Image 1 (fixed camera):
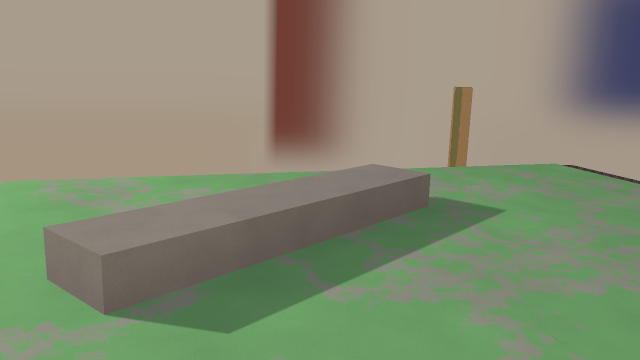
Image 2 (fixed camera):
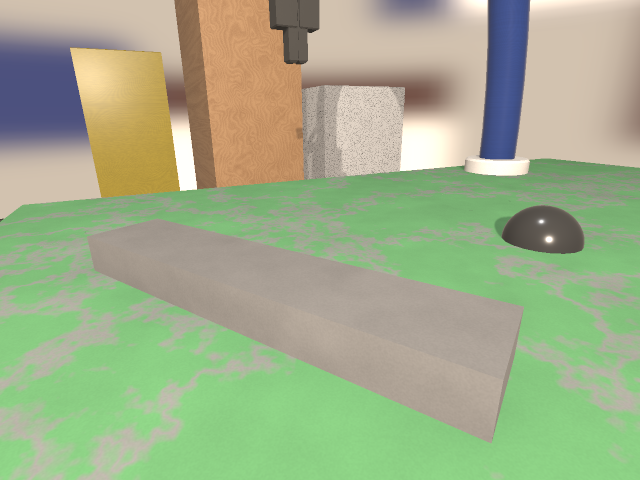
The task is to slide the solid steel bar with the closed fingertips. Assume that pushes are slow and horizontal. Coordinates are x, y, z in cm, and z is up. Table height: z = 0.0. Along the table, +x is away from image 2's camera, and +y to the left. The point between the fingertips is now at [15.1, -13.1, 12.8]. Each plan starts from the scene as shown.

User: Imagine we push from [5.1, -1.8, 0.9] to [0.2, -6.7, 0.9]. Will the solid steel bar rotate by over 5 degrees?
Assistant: No.

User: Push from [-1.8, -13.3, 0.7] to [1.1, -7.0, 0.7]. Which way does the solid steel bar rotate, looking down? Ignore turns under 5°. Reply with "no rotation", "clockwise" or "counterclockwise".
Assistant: no rotation

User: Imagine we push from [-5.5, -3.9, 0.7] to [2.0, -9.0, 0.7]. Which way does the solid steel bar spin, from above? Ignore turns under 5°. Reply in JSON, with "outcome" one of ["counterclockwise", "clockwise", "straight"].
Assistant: {"outcome": "clockwise"}

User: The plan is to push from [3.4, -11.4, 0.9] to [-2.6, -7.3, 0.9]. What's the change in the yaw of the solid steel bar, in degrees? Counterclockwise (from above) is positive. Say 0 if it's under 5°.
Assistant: 17

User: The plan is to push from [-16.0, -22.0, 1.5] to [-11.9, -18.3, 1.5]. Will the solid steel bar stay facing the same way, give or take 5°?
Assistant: Yes.

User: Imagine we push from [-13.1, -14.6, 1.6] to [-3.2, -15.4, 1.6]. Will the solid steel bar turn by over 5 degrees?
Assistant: Yes.

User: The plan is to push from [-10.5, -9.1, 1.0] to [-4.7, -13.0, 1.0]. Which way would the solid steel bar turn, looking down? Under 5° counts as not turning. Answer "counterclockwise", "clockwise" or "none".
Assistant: counterclockwise

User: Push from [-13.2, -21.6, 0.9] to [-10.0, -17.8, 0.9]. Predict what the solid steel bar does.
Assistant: It slides along with almost no turn.

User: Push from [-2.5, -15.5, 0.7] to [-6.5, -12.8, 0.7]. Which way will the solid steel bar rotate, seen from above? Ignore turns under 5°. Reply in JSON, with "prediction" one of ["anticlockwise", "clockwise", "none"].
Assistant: {"prediction": "clockwise"}

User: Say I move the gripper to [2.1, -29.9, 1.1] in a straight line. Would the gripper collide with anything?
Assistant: Yes.
